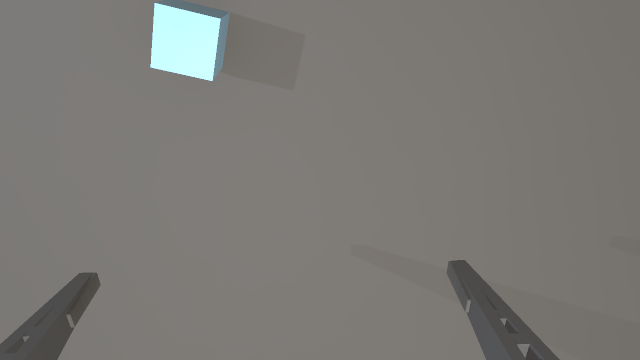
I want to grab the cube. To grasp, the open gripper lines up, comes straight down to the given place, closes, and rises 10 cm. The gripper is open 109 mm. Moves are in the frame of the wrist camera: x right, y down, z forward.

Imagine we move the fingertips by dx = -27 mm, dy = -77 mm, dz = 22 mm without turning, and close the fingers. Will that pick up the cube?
Yes.

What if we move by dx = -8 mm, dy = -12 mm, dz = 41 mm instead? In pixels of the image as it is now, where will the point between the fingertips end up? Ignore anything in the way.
[265, 221]

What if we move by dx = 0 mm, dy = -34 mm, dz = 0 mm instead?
[275, 165]

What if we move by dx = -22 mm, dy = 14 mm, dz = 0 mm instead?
[205, 317]
